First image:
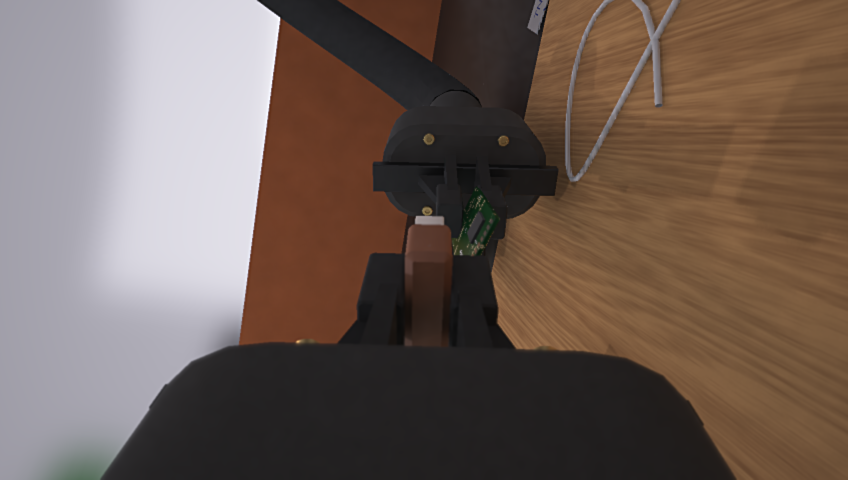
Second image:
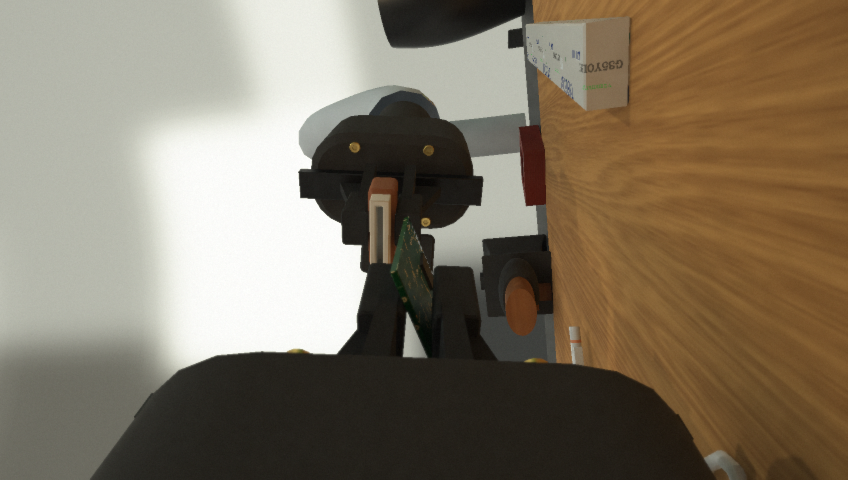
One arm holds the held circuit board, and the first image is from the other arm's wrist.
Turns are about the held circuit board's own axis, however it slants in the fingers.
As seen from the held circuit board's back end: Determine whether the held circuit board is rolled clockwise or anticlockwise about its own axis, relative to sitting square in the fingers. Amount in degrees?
anticlockwise, 24 degrees
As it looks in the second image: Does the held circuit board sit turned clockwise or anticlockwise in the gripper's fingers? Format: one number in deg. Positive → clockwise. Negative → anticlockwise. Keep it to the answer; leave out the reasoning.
-24
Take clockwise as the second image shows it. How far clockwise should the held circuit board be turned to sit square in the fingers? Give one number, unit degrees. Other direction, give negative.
+24
